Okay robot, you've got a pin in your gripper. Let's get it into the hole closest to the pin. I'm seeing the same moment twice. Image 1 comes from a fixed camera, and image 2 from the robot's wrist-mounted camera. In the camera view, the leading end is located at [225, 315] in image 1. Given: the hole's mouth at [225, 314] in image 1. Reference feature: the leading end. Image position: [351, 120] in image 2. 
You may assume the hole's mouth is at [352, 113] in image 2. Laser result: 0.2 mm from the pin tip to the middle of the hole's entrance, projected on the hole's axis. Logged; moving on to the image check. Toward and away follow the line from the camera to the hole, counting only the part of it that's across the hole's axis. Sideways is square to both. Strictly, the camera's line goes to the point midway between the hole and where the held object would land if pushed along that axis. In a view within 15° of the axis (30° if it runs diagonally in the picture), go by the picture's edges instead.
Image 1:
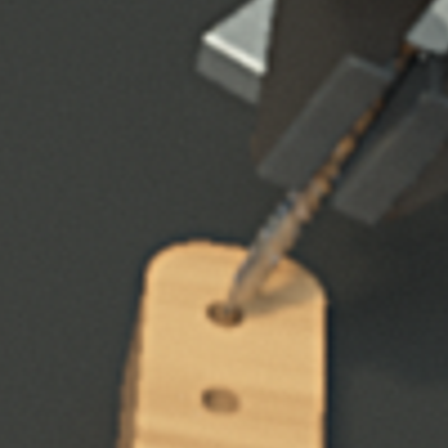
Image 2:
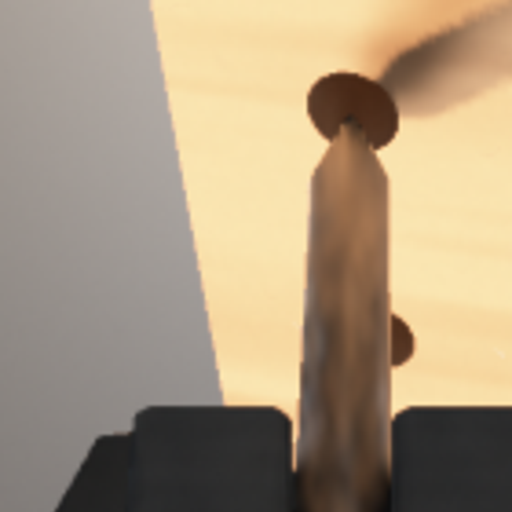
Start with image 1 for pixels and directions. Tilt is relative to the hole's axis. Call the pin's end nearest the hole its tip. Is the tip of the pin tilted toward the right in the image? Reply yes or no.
no
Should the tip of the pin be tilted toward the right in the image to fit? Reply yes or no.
yes
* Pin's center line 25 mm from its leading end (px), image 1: [304, 197]
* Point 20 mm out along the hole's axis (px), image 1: [250, 216]
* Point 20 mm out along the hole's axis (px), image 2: [242, 337]
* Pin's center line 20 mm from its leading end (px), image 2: [346, 332]
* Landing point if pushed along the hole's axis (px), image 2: [352, 117]
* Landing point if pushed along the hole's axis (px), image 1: [224, 316]
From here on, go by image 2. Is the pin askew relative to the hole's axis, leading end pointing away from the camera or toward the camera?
Away
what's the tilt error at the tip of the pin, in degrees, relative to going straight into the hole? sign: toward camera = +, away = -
-11°
